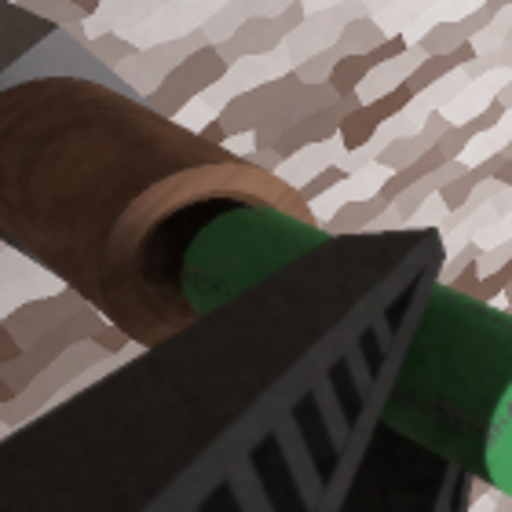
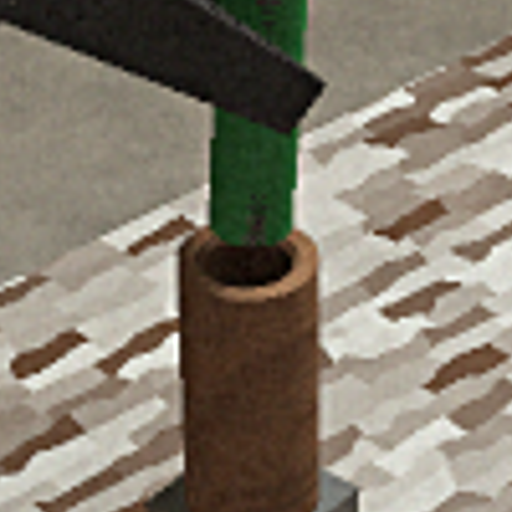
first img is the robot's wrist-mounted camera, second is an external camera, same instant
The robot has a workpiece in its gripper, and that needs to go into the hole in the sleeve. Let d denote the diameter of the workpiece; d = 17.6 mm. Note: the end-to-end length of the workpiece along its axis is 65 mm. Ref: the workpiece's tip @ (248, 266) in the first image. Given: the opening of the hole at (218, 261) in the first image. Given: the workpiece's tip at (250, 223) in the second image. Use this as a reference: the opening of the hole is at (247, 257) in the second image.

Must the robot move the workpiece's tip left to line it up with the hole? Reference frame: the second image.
Yes

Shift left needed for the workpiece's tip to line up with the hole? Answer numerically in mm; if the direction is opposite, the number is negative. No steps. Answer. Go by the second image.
0.8

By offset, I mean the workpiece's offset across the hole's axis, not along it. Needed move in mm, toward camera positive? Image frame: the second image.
1.6 mm

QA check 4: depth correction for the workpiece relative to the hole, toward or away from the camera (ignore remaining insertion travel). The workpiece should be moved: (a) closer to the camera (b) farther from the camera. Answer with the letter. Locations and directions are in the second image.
a

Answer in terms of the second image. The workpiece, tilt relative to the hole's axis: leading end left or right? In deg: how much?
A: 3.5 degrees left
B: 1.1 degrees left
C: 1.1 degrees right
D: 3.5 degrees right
A

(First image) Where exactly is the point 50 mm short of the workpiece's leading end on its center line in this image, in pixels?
(469, 379)

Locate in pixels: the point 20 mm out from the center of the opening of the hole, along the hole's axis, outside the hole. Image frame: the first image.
(282, 305)

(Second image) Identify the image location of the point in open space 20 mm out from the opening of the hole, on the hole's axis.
(245, 176)

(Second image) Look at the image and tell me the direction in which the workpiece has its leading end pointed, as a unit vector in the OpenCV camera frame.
[-0.01, 0.84, 0.54]

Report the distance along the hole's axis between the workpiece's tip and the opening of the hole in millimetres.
7.4 mm

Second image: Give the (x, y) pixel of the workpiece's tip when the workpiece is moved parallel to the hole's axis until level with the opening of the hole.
(251, 253)

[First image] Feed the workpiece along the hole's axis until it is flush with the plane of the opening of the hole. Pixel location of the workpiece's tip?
(225, 251)

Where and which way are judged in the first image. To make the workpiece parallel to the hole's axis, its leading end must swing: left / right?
Right

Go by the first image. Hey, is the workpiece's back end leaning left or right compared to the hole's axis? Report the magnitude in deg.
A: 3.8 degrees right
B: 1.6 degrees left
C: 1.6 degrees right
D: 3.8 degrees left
A
